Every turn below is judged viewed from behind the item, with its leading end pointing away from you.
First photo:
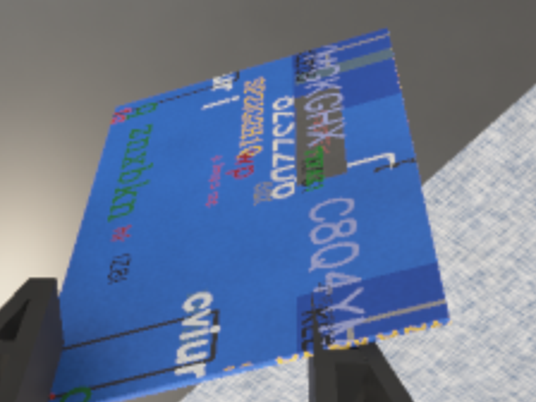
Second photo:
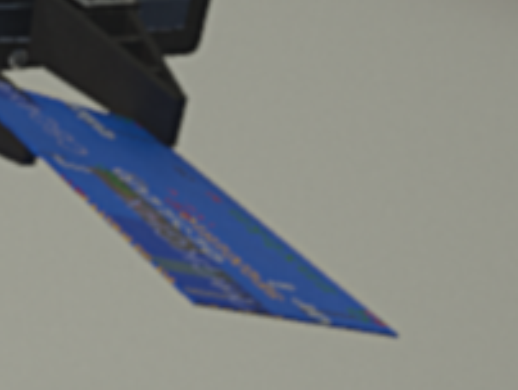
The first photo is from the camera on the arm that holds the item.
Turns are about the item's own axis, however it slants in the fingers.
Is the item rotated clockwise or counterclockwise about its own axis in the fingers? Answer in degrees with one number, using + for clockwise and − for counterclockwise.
-19
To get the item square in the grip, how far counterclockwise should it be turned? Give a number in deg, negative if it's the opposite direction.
-19
